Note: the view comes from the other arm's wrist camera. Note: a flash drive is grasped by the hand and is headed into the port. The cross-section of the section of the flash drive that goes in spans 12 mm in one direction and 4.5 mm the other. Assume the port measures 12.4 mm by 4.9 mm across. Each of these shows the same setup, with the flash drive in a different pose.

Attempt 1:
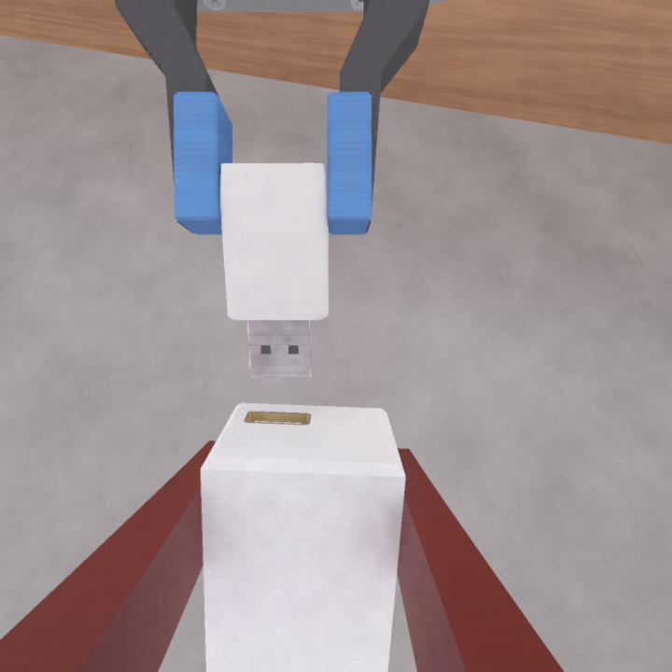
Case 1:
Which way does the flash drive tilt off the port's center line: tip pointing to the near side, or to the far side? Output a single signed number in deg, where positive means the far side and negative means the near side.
1

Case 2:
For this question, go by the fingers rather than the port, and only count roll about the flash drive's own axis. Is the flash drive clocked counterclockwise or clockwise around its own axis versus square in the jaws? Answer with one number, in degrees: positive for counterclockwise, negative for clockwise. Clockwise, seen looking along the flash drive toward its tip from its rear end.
0

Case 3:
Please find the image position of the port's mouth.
(278, 418)

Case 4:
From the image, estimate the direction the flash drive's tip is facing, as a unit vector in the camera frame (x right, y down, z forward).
[0.00, 0.97, 0.26]

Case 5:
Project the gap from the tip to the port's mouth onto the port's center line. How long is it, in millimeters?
10.1 mm

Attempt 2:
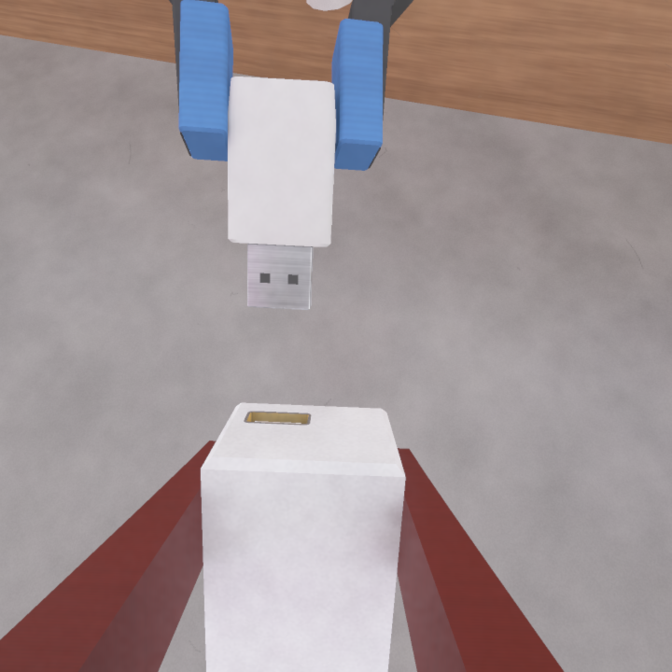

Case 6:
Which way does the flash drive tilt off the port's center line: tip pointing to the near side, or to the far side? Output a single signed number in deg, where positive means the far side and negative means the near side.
0

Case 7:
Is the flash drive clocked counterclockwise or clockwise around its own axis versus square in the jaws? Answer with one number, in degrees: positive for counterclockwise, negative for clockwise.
-8

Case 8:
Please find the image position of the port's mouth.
(278, 418)

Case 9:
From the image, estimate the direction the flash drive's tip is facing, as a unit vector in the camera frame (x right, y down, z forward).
[-0.05, 0.97, 0.23]

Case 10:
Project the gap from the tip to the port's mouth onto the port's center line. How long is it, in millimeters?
23.4 mm

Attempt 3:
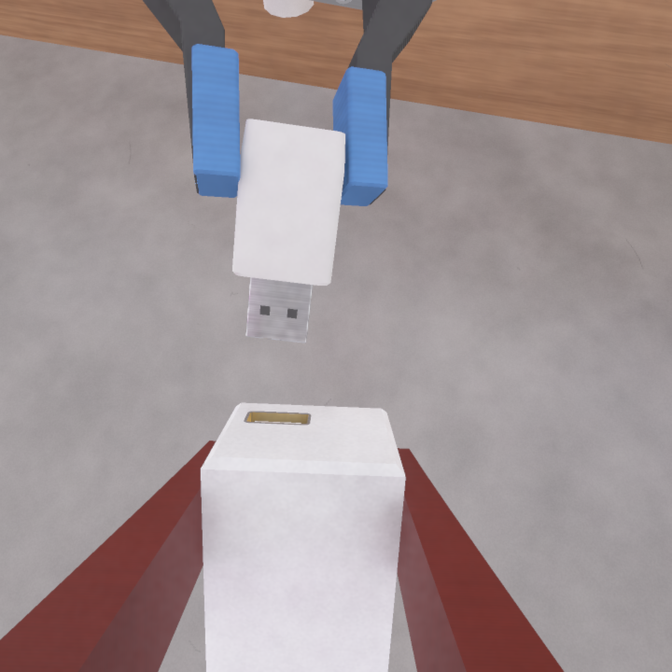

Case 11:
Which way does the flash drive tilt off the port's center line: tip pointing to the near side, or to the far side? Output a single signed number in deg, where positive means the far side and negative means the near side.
1

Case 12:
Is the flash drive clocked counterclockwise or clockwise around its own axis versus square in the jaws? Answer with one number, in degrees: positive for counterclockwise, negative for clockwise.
-12

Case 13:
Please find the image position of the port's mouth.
(278, 418)

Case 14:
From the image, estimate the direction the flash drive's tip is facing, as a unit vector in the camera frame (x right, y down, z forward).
[-0.12, 0.96, 0.23]

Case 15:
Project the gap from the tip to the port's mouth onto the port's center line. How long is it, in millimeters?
16.9 mm
